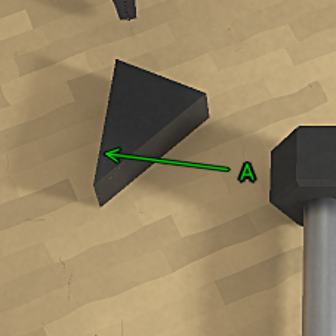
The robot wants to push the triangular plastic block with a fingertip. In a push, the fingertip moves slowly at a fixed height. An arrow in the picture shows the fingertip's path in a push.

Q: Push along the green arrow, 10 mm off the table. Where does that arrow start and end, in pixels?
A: From (228, 169) to (106, 153)

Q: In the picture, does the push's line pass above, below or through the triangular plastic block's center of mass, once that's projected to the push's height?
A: Below it

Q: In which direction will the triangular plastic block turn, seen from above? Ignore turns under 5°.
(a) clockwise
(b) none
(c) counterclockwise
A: a
